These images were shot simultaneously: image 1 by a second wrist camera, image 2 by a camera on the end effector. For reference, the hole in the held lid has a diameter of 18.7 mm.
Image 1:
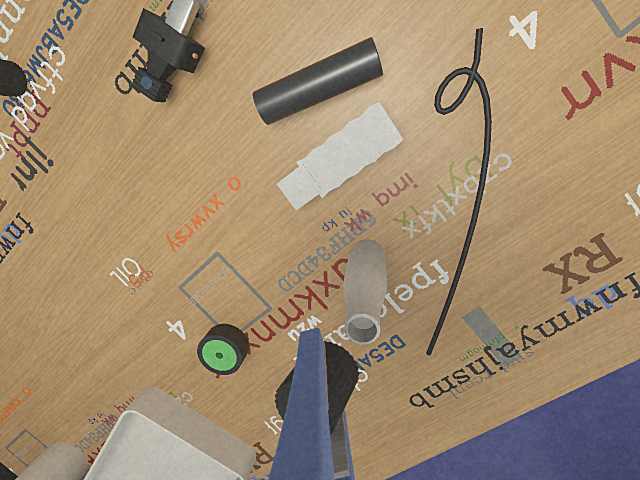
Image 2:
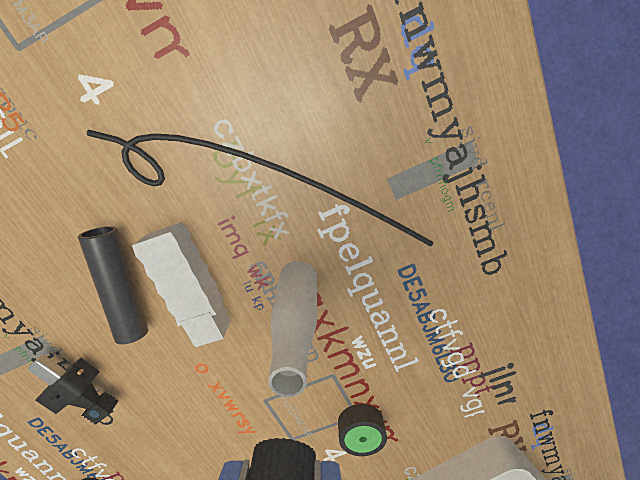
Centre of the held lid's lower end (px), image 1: [331, 366]
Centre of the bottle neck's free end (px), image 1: [362, 329]
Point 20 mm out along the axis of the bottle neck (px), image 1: [360, 356]
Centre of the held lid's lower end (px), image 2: [285, 452]
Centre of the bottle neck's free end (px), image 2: [287, 382]
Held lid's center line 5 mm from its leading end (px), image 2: [283, 467]
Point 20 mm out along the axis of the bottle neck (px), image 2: [283, 422]
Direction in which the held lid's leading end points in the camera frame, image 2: [0.06, -0.60, 0.80]
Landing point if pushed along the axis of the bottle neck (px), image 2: [289, 404]
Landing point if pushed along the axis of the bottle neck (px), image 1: [337, 335]
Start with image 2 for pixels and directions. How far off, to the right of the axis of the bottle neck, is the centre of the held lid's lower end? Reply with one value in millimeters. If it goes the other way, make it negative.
1.7
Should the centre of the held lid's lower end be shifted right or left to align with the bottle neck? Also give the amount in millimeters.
1.7 mm left
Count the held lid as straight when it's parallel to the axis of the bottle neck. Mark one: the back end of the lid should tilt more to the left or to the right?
right
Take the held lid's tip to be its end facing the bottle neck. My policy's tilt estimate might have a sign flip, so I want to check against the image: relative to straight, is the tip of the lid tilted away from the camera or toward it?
The tip is tilted toward the camera.
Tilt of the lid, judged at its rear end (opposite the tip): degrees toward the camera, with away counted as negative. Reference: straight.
-15°
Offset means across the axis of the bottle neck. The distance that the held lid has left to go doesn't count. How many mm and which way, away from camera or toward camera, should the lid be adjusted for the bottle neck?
12.2 mm toward the camera.
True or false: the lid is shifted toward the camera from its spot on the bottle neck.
False
